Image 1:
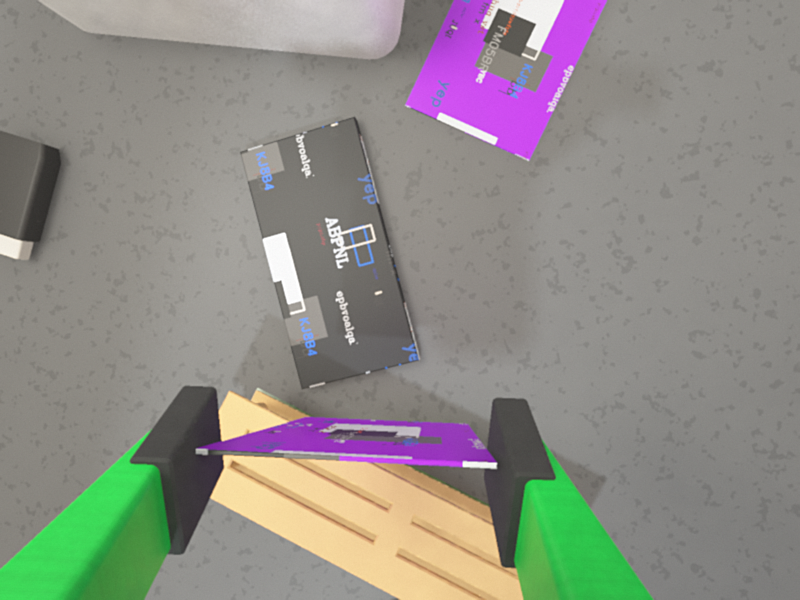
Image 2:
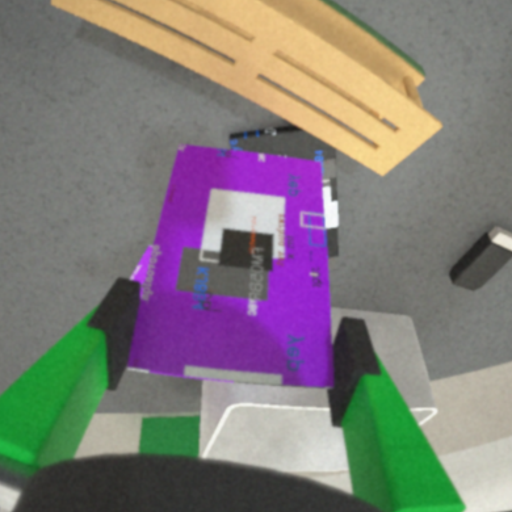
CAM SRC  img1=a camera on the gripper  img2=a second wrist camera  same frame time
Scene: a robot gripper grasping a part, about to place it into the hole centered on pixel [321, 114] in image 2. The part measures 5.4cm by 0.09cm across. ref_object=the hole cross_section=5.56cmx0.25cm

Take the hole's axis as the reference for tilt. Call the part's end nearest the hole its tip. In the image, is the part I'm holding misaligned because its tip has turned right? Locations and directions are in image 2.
No
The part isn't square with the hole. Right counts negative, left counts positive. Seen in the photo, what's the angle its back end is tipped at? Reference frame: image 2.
-2°
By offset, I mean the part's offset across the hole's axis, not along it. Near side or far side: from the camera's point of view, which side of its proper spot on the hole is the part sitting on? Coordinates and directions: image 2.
Far side
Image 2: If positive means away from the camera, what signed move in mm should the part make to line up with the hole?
-14.5 mm
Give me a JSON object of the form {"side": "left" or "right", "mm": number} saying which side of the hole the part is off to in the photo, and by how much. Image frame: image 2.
{"side": "left", "mm": 25.3}
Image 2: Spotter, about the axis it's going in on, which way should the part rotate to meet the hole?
Clockwise
